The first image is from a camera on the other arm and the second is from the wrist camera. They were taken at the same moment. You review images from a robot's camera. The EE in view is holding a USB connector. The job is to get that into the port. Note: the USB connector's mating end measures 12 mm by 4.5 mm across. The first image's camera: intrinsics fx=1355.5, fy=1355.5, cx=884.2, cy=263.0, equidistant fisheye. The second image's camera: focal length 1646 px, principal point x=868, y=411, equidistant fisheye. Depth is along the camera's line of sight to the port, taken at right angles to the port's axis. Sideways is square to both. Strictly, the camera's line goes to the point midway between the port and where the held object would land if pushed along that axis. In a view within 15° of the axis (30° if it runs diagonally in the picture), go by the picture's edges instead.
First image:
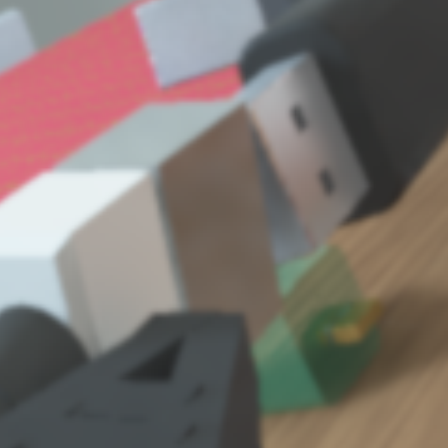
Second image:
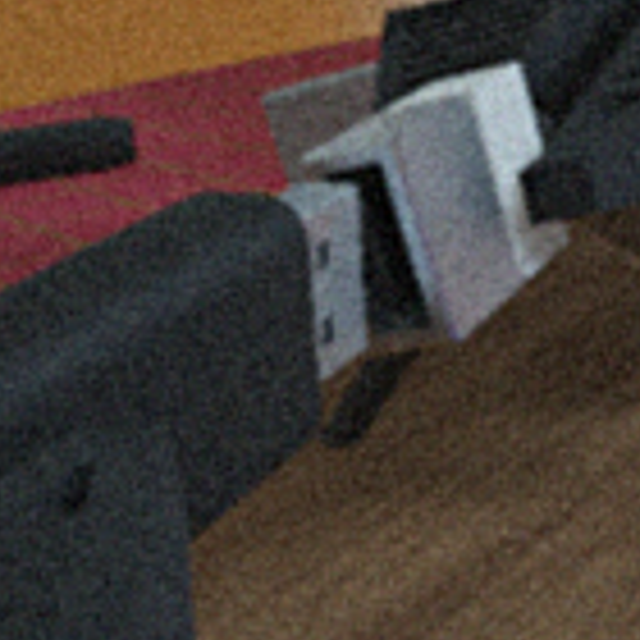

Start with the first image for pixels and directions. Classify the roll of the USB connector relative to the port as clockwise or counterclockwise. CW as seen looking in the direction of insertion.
clockwise
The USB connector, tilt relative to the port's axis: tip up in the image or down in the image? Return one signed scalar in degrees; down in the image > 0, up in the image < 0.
+2.7
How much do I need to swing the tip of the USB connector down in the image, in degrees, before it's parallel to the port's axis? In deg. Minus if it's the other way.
-2.7
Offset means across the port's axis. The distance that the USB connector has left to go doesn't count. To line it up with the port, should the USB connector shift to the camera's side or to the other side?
the other side
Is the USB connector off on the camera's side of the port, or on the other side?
the camera's side
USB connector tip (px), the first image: x=258, y=189
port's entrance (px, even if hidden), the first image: x=217, y=205
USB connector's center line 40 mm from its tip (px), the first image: x=421, y=25
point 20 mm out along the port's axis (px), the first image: x=323, y=115
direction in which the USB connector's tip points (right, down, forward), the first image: [0.01, 0.45, -0.89]
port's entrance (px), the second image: x=377, y=250
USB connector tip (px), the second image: x=334, y=265
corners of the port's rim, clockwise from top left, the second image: x=320, y=173, x=381, y=158, x=435, y=327, x=374, y=338
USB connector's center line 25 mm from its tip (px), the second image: x=141, y=391
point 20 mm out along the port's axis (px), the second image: x=235, y=356
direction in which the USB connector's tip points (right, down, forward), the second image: [0.17, -0.36, 0.92]
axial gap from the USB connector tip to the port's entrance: 2.6 mm
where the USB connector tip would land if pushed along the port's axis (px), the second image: x=351, y=253
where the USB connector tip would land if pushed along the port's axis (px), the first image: x=243, y=203
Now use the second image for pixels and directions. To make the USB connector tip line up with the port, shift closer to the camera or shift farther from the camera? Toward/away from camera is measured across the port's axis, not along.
closer
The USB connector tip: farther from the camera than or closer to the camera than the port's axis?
farther
